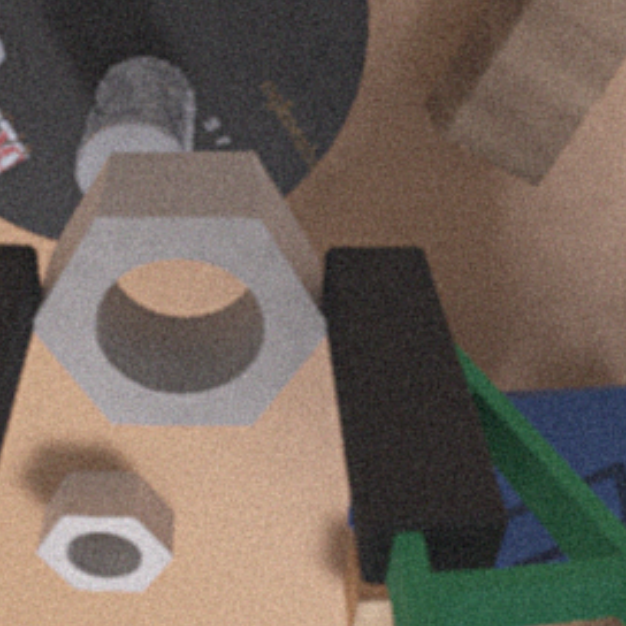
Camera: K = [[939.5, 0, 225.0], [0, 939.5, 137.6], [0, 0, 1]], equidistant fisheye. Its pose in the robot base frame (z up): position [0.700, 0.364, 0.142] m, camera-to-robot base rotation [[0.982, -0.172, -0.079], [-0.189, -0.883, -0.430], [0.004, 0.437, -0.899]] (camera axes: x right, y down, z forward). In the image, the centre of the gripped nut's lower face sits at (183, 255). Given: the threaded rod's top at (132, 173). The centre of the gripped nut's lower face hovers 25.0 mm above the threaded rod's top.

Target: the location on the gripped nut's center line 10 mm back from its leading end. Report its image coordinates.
(180, 308)
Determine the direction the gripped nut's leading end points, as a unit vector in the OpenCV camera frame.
[-0.01, -0.43, 0.90]
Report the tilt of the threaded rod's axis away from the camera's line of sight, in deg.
29
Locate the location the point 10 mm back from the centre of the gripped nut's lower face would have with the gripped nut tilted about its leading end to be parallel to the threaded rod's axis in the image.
(180, 309)
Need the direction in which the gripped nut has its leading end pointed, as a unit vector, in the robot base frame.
[0.00, 0.00, -1.00]
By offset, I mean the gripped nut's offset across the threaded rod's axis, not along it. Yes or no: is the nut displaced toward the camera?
Yes
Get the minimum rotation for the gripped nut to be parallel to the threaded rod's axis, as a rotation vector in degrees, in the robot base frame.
[0, 0, 0]
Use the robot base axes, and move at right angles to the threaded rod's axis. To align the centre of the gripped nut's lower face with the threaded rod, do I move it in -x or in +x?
-x
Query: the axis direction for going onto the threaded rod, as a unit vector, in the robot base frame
[0.00, 0.00, -1.00]
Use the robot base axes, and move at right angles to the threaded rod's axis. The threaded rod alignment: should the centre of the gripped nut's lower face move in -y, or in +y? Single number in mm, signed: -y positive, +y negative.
2
